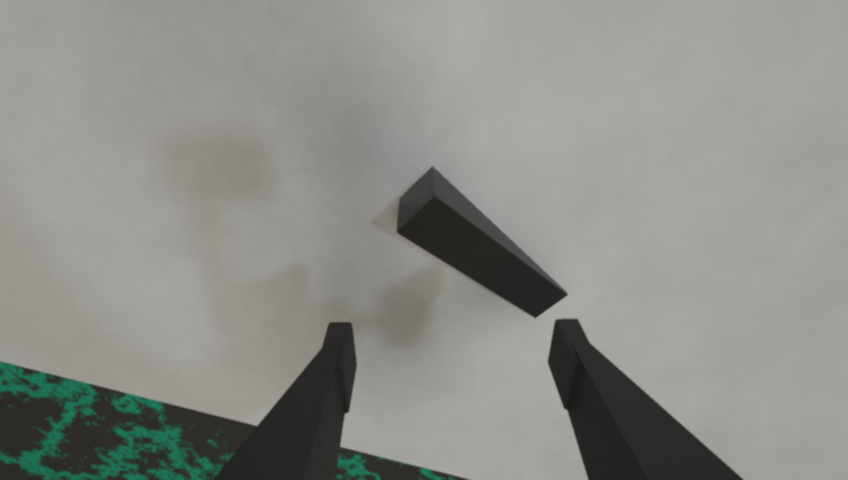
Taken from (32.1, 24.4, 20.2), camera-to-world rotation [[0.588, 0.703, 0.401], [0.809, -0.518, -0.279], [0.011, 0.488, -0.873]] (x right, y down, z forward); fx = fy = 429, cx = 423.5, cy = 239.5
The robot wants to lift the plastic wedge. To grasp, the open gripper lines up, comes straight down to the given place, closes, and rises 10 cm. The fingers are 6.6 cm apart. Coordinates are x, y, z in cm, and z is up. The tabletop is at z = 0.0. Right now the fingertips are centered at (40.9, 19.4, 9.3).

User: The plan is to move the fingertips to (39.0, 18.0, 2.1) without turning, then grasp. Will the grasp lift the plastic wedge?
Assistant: No.

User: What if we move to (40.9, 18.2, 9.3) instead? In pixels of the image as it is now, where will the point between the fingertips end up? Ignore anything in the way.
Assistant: (423, 358)

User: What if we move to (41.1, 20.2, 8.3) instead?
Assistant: (471, 315)

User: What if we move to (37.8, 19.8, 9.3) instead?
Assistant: (406, 274)

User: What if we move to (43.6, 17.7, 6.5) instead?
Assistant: (450, 353)

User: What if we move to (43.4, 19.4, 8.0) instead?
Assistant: (486, 358)

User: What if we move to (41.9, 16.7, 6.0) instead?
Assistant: (409, 331)

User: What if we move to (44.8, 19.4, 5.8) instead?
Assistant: (496, 341)

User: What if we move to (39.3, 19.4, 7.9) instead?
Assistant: (425, 287)
